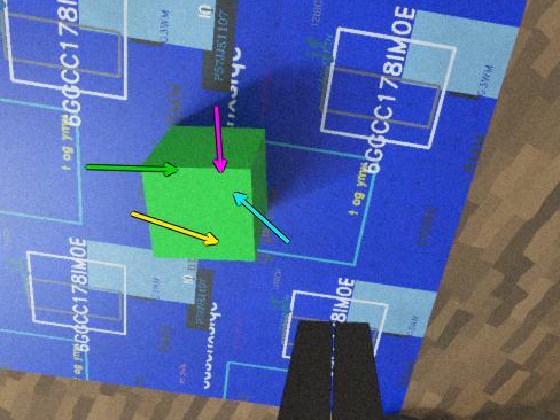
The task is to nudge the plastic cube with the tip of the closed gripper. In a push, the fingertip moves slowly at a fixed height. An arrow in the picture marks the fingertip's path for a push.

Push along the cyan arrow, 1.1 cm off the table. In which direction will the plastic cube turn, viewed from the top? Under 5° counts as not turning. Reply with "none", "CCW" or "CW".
none
